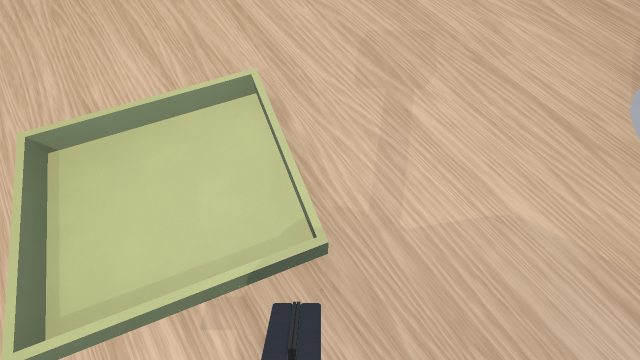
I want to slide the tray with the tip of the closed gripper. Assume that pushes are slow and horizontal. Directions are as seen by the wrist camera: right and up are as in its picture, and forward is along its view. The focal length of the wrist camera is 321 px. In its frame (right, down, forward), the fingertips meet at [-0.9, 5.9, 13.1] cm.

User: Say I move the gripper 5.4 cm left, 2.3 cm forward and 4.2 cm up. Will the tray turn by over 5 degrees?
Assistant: No.
